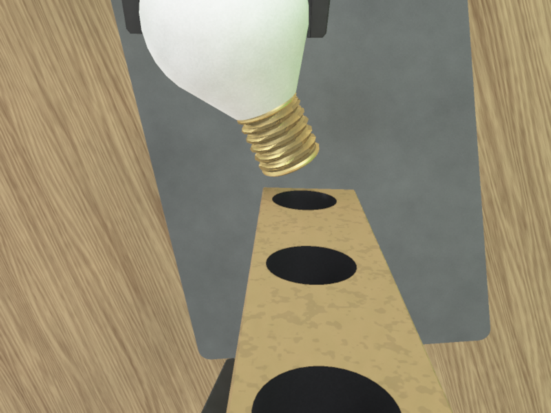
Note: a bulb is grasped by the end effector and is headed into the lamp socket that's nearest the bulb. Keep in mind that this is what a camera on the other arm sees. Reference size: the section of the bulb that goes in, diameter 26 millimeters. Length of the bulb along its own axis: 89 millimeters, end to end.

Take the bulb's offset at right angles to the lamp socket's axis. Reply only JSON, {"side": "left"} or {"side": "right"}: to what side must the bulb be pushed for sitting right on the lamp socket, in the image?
{"side": "right"}
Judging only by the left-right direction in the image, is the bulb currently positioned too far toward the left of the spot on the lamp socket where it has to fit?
Yes
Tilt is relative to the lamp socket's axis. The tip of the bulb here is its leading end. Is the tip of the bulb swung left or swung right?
It's swung right.
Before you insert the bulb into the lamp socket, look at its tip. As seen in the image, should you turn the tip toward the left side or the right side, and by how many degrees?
The left side, 24 degrees
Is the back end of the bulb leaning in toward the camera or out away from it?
toward
